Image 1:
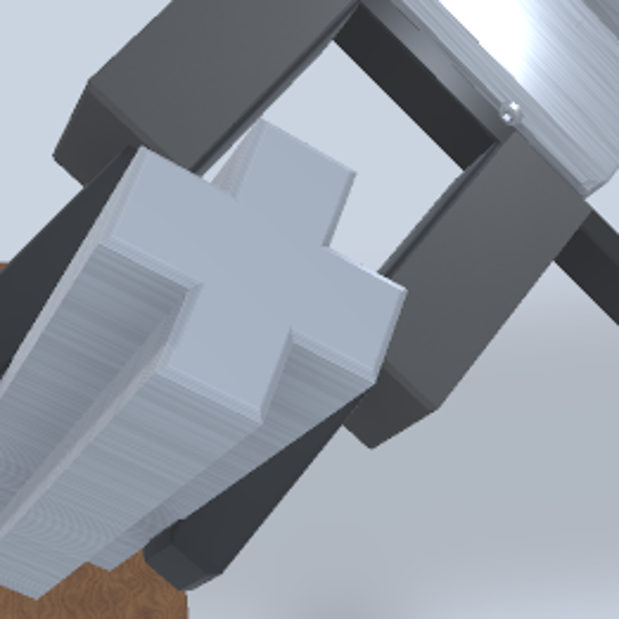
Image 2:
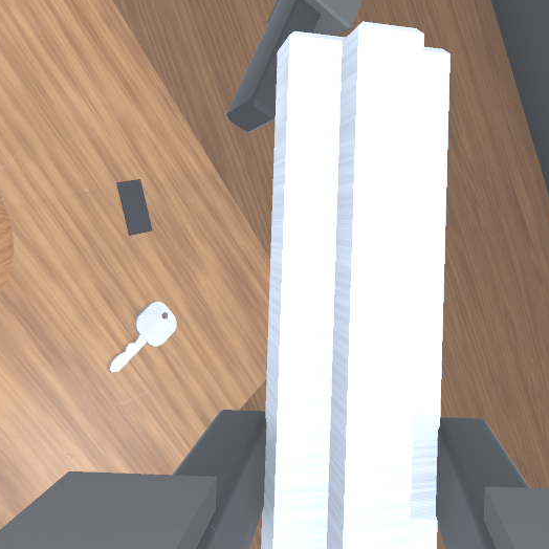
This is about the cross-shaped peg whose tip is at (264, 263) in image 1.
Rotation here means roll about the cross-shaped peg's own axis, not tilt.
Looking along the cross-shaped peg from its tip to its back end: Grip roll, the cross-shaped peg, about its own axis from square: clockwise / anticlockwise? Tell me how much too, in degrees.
anticlockwise, 18°
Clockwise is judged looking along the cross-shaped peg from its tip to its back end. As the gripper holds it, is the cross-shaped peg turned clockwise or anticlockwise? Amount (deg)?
anticlockwise, 18°
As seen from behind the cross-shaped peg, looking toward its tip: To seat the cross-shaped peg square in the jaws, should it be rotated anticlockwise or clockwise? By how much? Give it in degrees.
anticlockwise, 18°
